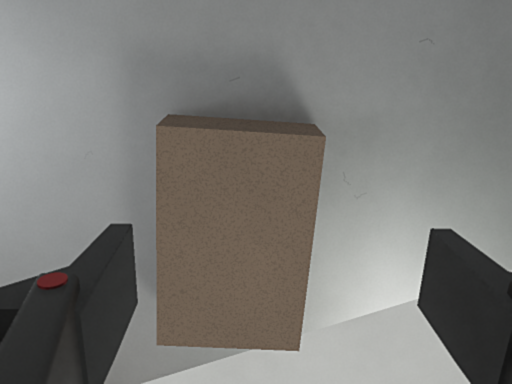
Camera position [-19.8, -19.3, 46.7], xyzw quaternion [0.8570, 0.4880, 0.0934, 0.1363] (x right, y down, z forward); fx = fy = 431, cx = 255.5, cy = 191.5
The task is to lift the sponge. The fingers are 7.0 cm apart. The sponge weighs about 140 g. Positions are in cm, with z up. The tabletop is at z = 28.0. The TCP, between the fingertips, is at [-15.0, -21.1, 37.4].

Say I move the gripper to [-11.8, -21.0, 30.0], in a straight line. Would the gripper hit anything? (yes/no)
yes
